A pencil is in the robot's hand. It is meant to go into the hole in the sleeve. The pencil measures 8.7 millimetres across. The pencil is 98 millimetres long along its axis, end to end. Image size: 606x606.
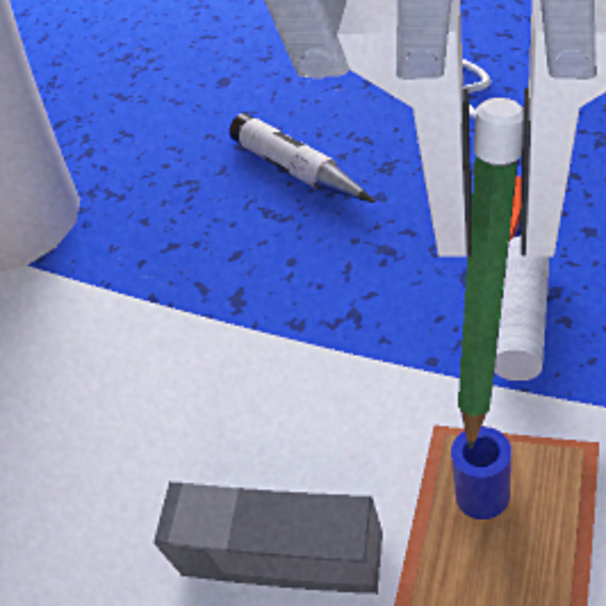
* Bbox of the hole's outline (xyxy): [463, 436, 499, 466]
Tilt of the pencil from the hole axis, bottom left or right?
Left
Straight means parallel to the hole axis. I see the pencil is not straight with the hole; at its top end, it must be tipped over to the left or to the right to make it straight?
It must be tipped to the left.
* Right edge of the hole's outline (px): (499, 450)
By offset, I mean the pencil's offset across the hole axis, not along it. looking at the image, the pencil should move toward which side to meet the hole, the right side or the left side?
the right side
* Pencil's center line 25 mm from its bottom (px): (476, 385)
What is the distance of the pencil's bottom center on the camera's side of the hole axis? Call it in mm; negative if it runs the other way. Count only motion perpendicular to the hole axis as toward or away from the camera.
3.7
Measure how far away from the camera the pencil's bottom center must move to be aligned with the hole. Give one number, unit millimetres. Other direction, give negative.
3.7
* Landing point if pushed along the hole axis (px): (471, 463)
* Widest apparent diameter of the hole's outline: 36 px
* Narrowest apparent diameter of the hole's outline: 30 px
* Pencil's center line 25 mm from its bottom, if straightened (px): (467, 392)
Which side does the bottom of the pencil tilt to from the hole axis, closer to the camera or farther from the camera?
Closer
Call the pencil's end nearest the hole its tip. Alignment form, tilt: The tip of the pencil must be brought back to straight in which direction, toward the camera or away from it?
The tip must be brought back 4.2° away from the camera.
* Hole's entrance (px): (481, 451)
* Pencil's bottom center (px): (470, 447)
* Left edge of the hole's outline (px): (463, 451)
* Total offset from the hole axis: 4.6 mm
